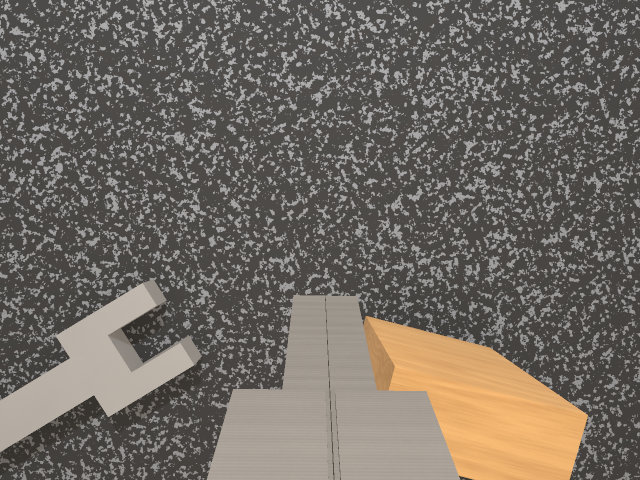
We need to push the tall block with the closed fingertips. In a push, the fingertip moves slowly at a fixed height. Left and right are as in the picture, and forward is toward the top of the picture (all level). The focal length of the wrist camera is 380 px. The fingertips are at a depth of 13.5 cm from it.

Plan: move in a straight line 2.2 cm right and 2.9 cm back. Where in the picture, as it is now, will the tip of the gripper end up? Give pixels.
[386, 395]

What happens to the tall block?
It slides, and turns counterclockwise by about 20° (seen from above).
